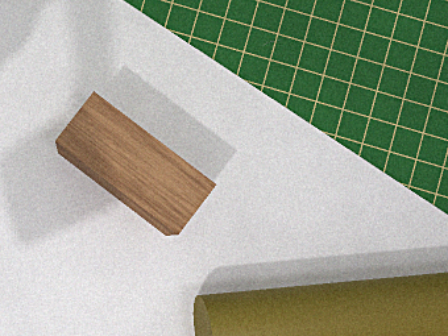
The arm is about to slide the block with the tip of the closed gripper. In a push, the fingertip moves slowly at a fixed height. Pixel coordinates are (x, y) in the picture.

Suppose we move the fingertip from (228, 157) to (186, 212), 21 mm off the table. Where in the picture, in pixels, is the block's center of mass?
(131, 167)

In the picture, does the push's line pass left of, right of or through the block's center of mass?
Right of it

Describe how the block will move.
It slides, and turns clockwise by about 25° (seen from above).
